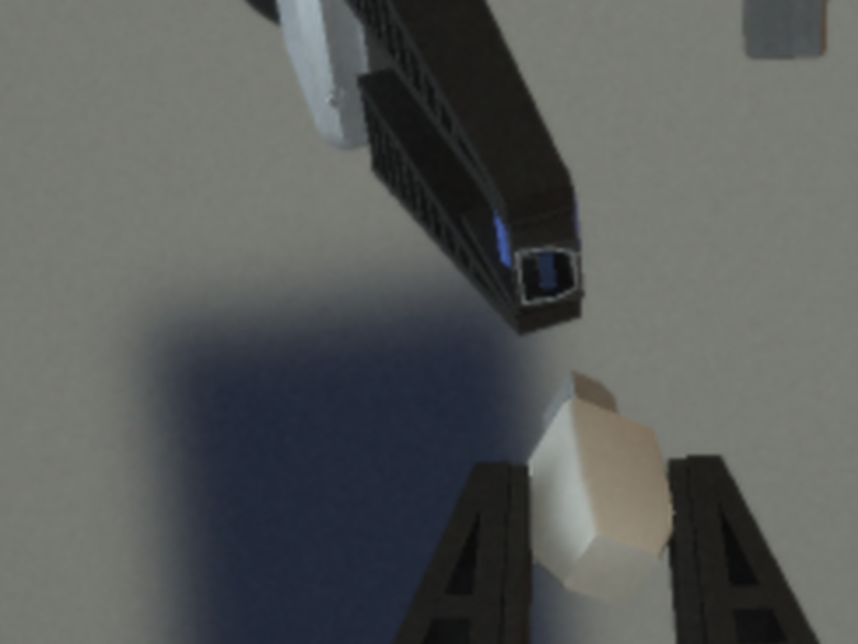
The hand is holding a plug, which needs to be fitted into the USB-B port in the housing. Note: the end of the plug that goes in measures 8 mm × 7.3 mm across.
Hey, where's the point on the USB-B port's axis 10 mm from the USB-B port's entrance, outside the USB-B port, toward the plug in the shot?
(555, 311)
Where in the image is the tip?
(580, 402)
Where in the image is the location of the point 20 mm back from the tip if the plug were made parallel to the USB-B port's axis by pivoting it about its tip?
(603, 504)
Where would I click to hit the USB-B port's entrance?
(547, 274)
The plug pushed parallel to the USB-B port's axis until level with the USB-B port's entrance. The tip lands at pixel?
(556, 292)
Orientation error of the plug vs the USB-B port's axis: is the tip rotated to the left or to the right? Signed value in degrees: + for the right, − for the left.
1.2
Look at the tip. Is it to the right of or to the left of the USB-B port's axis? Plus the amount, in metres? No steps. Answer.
0.0008 m right
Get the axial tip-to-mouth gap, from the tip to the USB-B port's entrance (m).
0.0272
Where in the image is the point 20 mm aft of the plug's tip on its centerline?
(595, 485)
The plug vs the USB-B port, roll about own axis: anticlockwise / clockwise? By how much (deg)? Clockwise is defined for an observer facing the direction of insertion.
33.9° clockwise
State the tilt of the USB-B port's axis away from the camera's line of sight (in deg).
33.4
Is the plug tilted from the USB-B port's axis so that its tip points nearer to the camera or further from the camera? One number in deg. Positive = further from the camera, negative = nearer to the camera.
9.1
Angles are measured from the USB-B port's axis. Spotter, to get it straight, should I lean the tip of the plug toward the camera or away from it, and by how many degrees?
Toward the camera, 9.1°
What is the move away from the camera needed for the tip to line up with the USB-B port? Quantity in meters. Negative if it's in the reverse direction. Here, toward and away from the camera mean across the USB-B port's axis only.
-0.0036
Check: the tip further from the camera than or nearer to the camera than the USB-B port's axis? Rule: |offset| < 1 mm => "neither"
Further
